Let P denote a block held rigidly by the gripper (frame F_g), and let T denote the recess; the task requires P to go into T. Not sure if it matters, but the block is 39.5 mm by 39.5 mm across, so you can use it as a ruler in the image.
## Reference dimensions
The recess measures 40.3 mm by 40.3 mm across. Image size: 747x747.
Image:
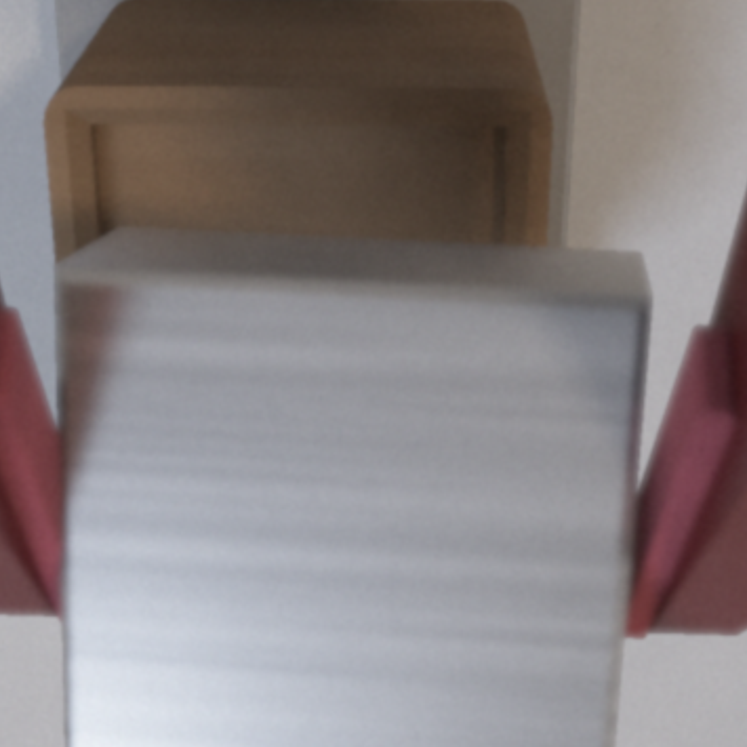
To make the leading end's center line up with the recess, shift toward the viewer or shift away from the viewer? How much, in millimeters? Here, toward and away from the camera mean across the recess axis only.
Away, 3.5 mm
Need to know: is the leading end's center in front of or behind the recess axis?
In front
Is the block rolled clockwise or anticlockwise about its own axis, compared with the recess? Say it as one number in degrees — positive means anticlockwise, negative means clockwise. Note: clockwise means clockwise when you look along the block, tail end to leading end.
-1
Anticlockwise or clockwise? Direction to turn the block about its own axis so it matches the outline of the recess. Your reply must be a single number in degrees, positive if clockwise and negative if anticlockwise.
-1
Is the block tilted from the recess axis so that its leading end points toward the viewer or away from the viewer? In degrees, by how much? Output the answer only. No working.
Away, 10°
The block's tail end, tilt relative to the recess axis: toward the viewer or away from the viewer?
Toward
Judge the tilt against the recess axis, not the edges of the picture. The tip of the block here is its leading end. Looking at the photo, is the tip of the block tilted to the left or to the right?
To the right.
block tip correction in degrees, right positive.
-6
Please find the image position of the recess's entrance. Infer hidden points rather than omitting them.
(300,328)
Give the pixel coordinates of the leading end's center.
(369,487)
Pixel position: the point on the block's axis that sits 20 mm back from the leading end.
(338,569)
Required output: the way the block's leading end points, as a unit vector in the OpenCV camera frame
[0.11, -0.31, 0.94]
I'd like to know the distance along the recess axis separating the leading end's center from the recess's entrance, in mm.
41.5 mm
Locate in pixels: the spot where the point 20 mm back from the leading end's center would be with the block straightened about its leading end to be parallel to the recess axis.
(364,616)
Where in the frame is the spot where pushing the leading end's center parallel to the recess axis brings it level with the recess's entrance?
(375,302)
